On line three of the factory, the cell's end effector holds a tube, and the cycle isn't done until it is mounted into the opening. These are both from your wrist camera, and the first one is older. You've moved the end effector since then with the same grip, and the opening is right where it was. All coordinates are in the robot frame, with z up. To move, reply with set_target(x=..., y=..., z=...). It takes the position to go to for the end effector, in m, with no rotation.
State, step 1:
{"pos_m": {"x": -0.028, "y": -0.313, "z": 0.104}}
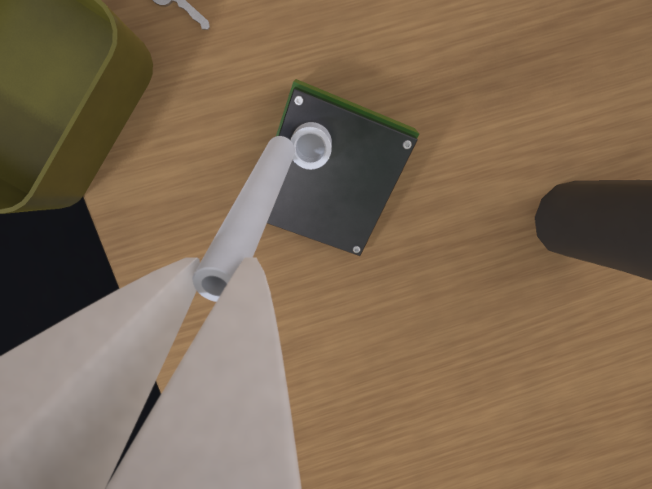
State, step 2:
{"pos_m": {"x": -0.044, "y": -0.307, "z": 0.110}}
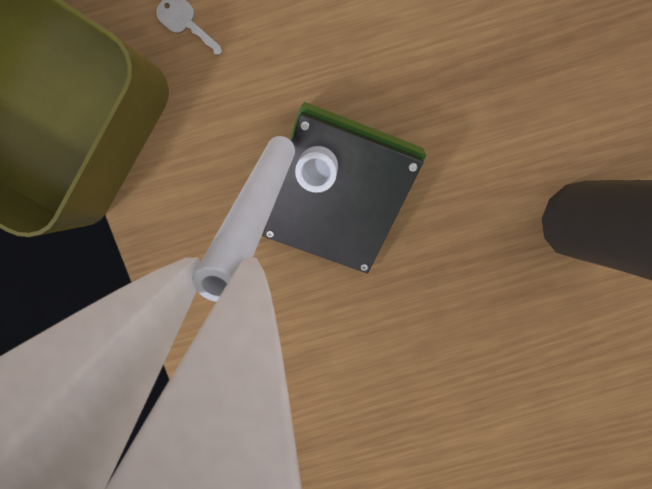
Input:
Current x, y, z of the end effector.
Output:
{"x": -0.044, "y": -0.307, "z": 0.110}

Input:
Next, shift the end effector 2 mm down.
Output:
set_target(x=-0.044, y=-0.307, z=0.108)
